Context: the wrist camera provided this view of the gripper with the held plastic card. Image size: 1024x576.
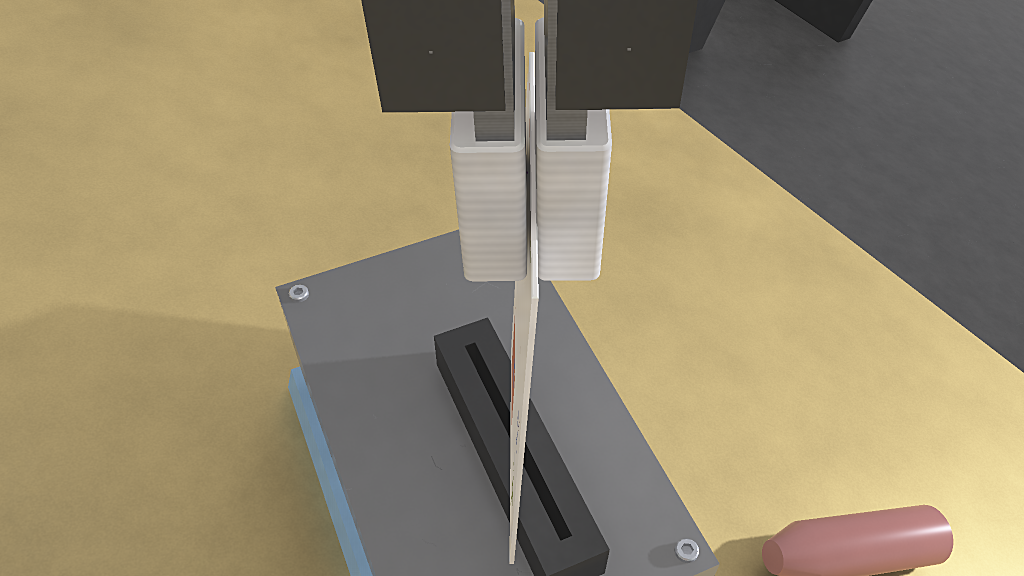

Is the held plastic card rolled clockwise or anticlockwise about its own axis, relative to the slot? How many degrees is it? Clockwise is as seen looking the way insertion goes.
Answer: clockwise, 24°

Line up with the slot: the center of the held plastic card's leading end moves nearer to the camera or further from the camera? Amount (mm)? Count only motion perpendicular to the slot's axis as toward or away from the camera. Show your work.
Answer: Leading end at [512, 448], slot at [514, 433]
Gap along the axis ≈ 6.2 mm
Pushed straight in, it lands at [512, 461]
Its miss has a component of 27.6 px nearer to the camera
Scale that way ≈ 3.84 px/mm
Offset = 27.6 / 3.84 = 7.2 mm
Answer: further, 7.2 mm

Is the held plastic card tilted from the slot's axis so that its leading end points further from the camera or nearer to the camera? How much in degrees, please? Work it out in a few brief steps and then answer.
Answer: If it were straight, the held plastic card would be seen about 29° from end-on
It's seen about 30° from end-on
Its tail end leans 30 - 29 = 1° further from the camera, so its leading end points nearer to the camera
Answer: nearer, 1°

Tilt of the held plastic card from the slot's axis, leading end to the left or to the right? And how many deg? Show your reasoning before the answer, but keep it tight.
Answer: Leading end at [512, 448]
50 mm back along its center line: [522, 308]
If it were straight, that would be at [513, 311]
The difference has a component of 9.4 px to the right
At about 5.53 px/mm, that's 9.4 / 5.53 = 1.7 mm
Its tail end leans asin(1.7 / 50) = 2° that way, so its leading end points to the left
Answer: left, 2°

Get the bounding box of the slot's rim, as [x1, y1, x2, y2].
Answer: [464, 342, 572, 540]
